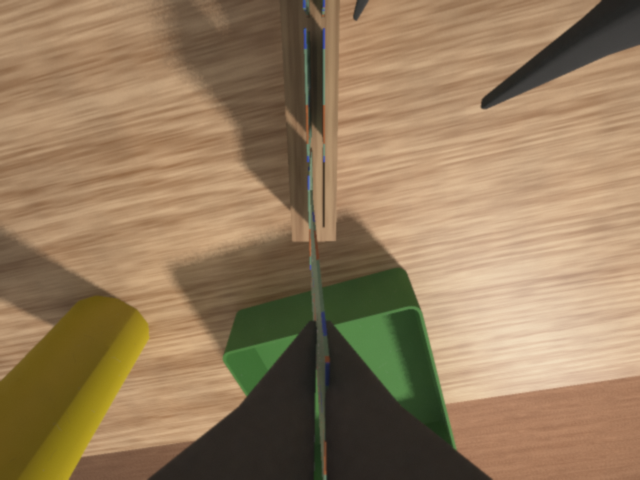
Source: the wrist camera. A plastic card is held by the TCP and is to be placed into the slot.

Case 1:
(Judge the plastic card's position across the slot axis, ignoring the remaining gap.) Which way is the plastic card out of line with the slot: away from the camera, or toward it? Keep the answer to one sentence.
It is out of line toward the camera.
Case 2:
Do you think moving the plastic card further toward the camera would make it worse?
Yes
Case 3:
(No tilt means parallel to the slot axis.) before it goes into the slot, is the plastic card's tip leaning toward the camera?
yes
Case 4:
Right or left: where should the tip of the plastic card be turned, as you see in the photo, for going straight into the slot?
right
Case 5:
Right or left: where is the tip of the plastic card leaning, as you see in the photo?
left
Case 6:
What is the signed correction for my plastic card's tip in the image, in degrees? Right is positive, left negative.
3°
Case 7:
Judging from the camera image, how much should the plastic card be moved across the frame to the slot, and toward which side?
6.0 mm toward the right
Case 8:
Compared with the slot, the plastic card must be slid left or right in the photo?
Right
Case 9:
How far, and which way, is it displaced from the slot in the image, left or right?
6.0 mm left
